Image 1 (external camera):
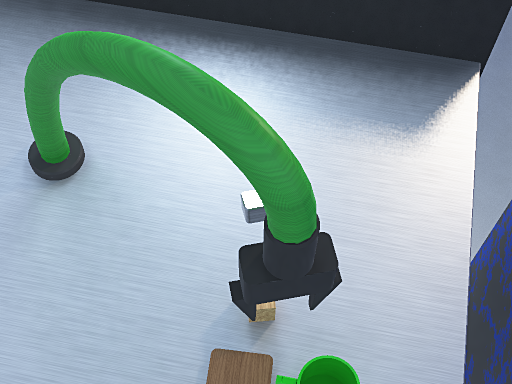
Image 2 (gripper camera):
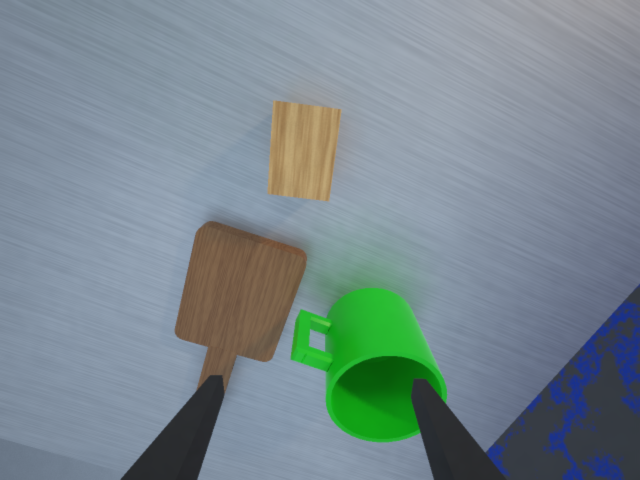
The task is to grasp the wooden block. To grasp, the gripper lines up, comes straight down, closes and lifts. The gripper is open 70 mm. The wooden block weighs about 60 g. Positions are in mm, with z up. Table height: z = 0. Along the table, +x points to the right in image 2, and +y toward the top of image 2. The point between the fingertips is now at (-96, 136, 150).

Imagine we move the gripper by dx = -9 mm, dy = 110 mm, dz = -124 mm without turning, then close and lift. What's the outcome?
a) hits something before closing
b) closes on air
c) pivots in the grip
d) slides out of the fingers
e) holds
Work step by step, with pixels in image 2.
Open fingertips: (247, 85) and (362, 87)
Their height above the table: 26 mm
Way in: clear.
Between the pads: nothing. They close 3 mm to the side of it.
Answer: b
